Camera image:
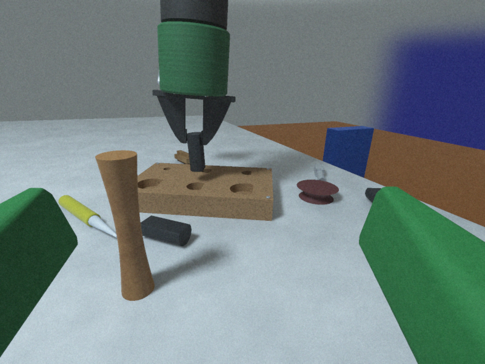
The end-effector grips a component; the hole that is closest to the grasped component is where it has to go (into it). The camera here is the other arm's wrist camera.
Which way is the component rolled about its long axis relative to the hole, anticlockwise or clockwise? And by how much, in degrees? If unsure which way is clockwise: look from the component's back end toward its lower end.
1 degree anticlockwise

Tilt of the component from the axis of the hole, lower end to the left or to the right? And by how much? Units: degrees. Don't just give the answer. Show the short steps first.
Lower end at [199, 169]
30 mm back along its center line: [196, 146]
If it were straight, that would be at [198, 146]
The difference has a component of 1.4 px to the left
At about 0.82 px/mm, that's 1.4 / 0.82 = 1.7 mm
Its back end leans asin(1.7 / 30) = 3° that way, so its lower end points to the right
=> 3 degrees right
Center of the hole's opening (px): [196, 186]
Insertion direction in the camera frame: [-0.02, 0.93, 0.36]
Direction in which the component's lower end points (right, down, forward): [0.04, 0.93, 0.36]
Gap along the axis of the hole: 14.9 mm
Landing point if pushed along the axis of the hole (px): [199, 180]
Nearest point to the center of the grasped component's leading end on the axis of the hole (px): [196, 174]
